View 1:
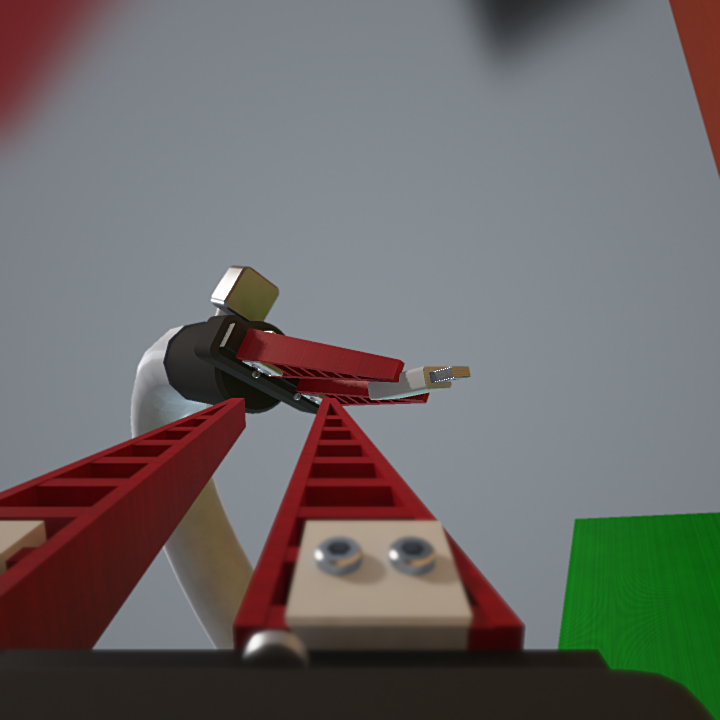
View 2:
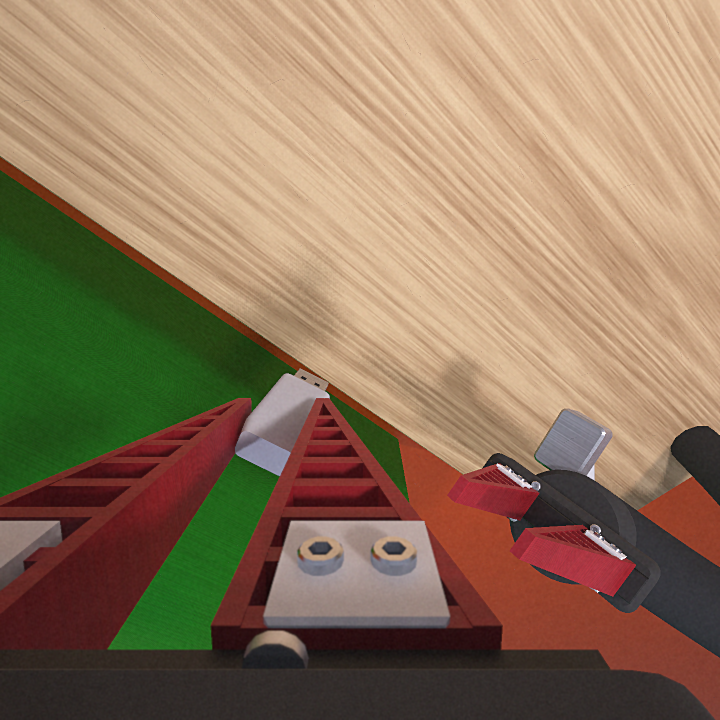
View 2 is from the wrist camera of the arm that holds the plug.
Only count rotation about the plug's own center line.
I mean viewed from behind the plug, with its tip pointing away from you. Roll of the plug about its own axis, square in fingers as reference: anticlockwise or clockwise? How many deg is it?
clockwise, 25°
